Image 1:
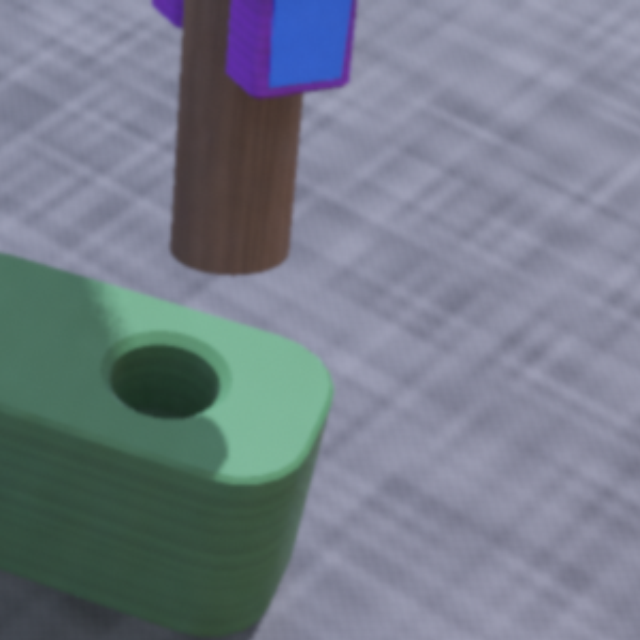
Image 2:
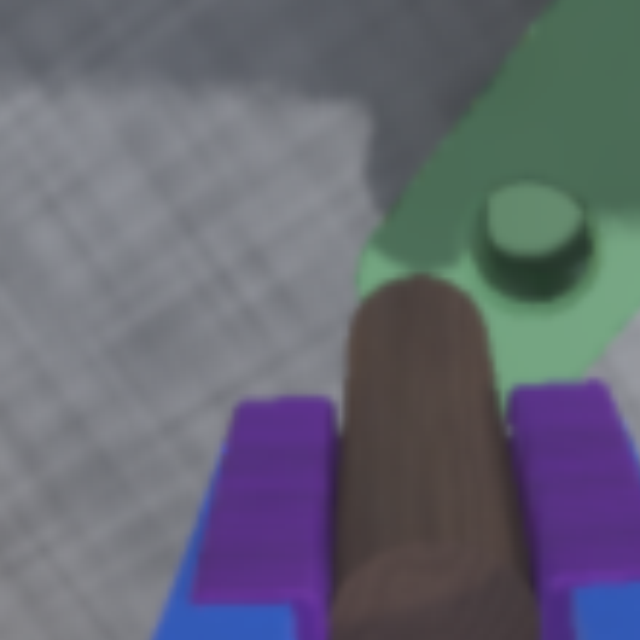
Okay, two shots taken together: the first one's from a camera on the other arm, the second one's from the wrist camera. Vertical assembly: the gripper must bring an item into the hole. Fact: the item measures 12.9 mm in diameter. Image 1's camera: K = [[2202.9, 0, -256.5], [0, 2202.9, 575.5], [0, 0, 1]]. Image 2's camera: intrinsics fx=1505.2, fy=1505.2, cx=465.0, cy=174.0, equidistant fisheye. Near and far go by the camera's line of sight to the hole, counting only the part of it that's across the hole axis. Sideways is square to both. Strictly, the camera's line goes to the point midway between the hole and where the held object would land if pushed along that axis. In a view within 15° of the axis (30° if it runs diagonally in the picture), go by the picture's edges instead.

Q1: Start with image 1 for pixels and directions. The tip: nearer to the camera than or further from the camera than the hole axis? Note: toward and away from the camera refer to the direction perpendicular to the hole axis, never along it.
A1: nearer
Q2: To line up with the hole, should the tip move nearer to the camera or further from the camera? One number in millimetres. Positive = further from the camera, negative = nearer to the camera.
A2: +4.9
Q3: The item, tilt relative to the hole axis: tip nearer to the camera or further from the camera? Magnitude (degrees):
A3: nearer, 12.7 deg
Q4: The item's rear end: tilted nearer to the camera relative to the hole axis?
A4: no
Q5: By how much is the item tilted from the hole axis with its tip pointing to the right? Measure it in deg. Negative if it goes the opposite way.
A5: +6.1
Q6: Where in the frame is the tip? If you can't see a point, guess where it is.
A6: (229, 249)
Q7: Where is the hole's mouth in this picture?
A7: (166, 374)
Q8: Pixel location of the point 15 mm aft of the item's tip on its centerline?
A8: (238, 120)
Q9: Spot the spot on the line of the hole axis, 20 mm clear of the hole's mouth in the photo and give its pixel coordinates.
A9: (189, 243)
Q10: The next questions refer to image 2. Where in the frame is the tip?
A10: (418, 341)
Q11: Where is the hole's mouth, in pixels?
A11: (528, 247)
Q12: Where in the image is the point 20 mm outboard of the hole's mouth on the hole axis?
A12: (494, 311)
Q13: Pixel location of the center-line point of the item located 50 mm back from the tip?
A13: (434, 631)
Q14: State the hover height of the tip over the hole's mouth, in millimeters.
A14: 24.0 mm
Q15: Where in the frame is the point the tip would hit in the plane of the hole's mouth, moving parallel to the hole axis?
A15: (469, 261)
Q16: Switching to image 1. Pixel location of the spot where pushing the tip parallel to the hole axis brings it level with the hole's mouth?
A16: (197, 408)
